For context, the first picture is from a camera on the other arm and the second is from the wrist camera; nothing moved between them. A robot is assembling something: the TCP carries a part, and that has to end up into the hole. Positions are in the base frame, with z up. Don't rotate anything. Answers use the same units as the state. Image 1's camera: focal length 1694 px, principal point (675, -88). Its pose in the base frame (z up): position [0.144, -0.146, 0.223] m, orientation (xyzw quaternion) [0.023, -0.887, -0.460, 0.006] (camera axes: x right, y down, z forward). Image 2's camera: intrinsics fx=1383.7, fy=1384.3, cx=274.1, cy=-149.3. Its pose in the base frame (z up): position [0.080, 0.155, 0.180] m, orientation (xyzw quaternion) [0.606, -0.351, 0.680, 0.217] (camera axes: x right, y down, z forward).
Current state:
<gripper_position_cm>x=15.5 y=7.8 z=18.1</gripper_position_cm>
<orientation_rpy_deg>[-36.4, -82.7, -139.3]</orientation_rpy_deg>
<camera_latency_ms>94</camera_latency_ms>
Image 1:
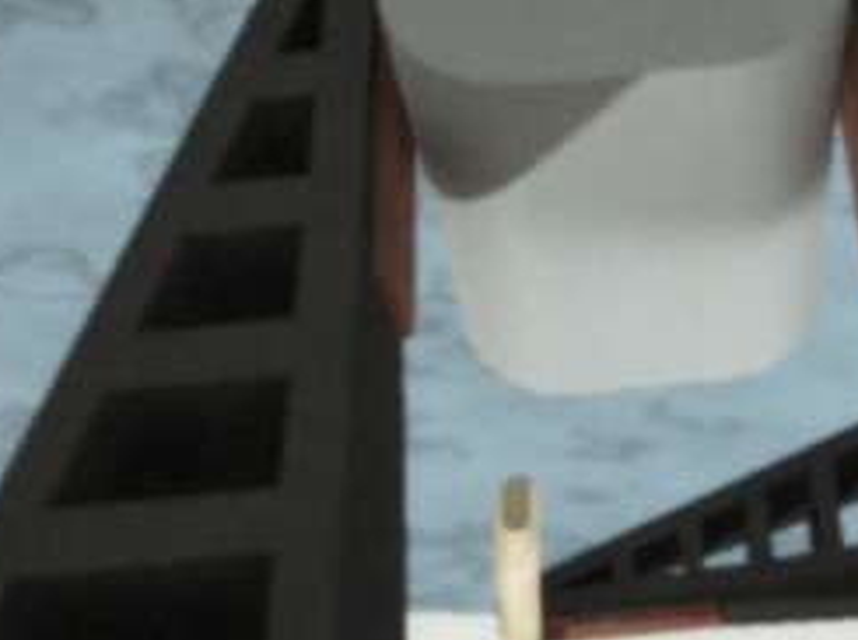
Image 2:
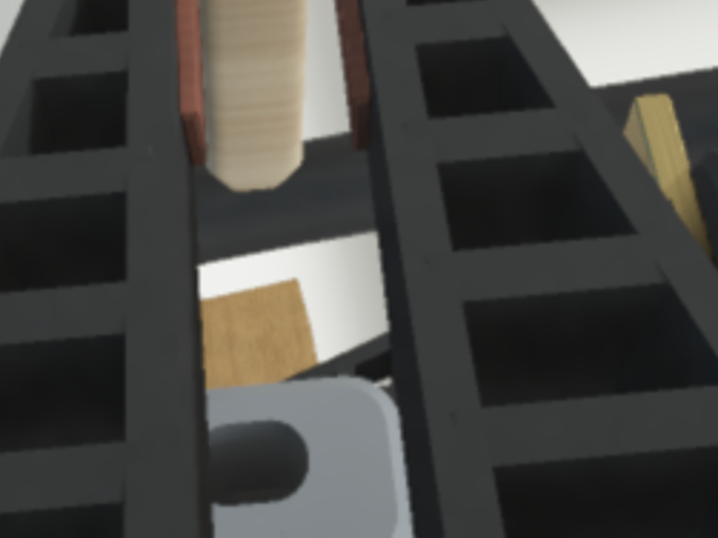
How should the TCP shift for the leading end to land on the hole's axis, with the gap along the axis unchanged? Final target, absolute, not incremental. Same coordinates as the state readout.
x=14.3 y=7.8 z=17.5
